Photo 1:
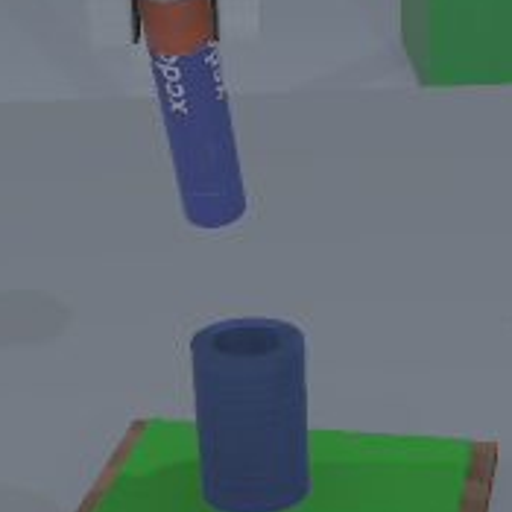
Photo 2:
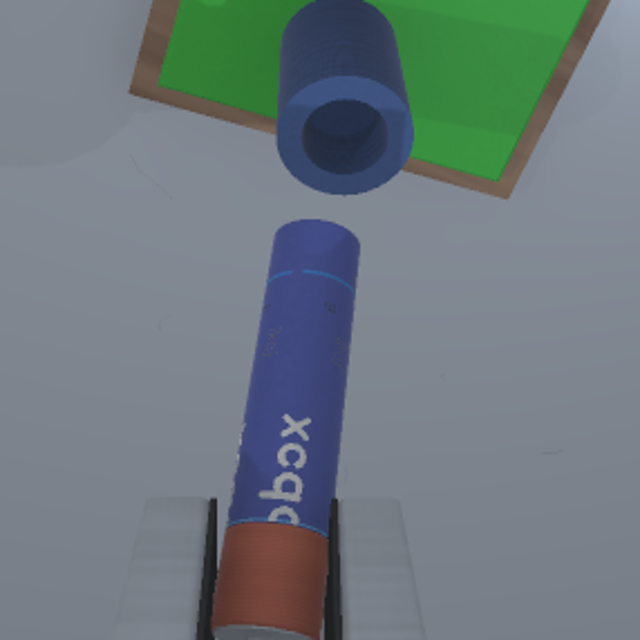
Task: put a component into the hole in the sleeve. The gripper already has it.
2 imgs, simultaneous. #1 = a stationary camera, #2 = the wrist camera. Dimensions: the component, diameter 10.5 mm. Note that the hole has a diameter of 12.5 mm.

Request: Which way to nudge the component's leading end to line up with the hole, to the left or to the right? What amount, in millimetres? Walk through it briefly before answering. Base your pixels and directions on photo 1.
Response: Leading end at (215, 208), hole at (247, 340)
Gap along the axis ≈ 24.5 mm
Pushed straight in, it lands at (223, 342)
Its miss has a component of 24.5 px to the left
Scale that way ≈ 5.82 px/mm
Offset = 24.5 / 5.82 = 4.2 mm
=> 4.2 mm right
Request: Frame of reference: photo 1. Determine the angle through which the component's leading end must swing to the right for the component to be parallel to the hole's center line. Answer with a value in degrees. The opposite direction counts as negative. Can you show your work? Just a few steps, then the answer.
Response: Leading end at (215, 208)
30 mm back along its center line: (185, 59)
If it were straight, that would be at (204, 26)
The difference has a component of 20.0 px to the left
At about 6.53 px/mm, that's 20.0 / 6.53 = 3.1 mm
Its back end leans asin(3.1 / 30) = 6° that way, so its leading end points to the right
=> -6
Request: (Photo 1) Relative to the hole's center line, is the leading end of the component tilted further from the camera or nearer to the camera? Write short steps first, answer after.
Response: If it were straight, the component would be seen about 70° from end-on
It's seen about 49° from end-on
Its back end leans 70 - 49 = 21° nearer to the camera, so its leading end points further from the camera
=> further
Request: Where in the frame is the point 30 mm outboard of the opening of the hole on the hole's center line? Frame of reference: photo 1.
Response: (239, 174)
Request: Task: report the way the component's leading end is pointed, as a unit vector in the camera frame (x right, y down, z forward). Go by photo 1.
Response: [0.08, 0.66, 0.74]
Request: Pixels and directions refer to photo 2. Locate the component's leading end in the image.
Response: (317, 241)
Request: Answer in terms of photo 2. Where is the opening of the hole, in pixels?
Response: (345, 137)
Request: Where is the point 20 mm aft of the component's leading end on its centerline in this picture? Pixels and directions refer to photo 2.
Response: (296, 397)
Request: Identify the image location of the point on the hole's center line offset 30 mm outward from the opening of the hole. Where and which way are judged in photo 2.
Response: (354, 267)
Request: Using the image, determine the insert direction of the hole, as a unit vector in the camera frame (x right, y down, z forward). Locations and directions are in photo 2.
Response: [-0.05, -0.52, 0.85]
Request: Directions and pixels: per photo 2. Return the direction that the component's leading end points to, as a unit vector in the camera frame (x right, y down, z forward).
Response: [0.09, -0.79, 0.61]
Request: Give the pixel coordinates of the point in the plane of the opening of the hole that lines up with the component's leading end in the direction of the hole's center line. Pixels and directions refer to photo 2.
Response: (315, 139)
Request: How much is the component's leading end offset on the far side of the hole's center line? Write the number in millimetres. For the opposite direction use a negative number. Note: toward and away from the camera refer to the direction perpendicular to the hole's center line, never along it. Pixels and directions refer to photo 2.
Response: 0.0
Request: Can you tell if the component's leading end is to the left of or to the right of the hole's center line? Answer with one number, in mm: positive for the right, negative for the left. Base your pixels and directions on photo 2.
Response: -4.2
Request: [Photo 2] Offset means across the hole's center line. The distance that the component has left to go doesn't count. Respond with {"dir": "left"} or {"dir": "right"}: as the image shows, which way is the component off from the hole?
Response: {"dir": "left"}
